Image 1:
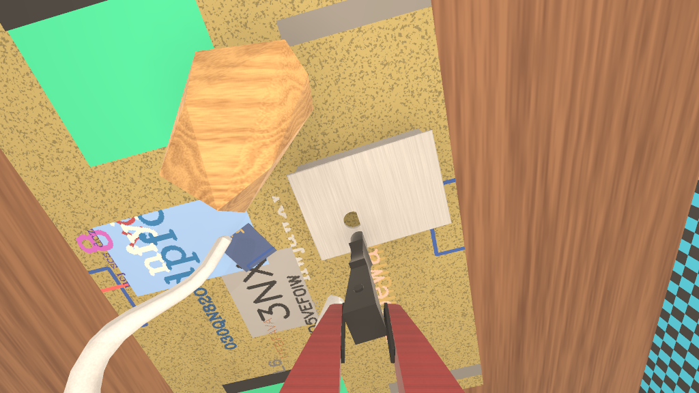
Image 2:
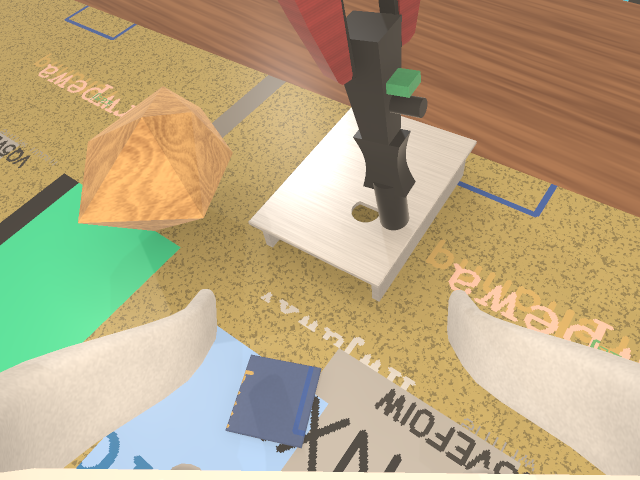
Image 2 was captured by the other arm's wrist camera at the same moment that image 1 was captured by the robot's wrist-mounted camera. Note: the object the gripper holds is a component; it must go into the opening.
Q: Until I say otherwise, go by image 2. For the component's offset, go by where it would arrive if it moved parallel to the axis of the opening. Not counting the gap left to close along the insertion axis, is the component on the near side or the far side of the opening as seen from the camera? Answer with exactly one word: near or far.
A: near
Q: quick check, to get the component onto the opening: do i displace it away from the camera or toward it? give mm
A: away from the camera, 5.9 mm
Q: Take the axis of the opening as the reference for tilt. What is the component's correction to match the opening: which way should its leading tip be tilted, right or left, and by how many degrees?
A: Left, 6 degrees
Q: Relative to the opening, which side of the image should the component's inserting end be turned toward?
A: Left
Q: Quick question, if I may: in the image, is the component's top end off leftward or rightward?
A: It is off 6° leftward.
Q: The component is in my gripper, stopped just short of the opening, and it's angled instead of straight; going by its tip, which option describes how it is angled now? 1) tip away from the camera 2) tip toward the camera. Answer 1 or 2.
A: 2
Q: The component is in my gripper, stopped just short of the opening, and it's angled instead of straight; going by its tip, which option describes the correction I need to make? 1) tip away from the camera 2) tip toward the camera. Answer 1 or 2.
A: 1
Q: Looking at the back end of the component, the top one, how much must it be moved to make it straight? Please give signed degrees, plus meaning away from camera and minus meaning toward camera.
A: -3°
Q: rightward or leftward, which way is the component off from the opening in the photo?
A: rightward
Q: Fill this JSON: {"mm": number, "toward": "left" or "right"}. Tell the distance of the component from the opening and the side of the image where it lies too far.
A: {"mm": 10.3, "toward": "right"}
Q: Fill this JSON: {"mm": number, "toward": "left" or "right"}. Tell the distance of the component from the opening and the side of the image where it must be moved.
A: {"mm": 10.3, "toward": "left"}
